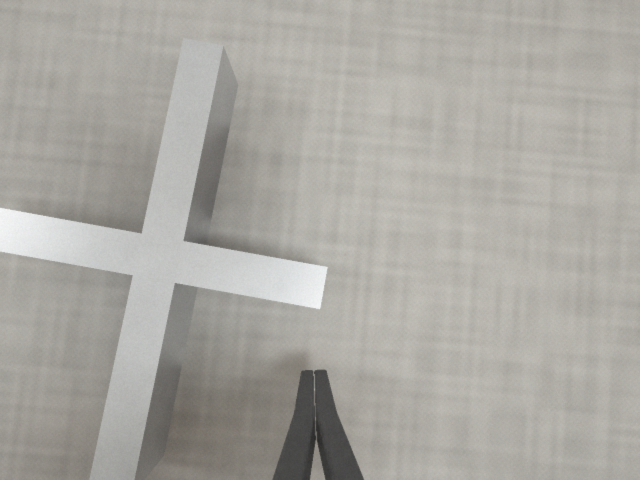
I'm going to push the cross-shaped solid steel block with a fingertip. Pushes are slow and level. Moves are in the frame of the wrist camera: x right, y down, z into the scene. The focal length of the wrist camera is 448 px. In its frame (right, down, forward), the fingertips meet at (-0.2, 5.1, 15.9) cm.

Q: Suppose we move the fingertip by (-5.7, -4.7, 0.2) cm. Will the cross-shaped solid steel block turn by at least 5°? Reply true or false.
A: false
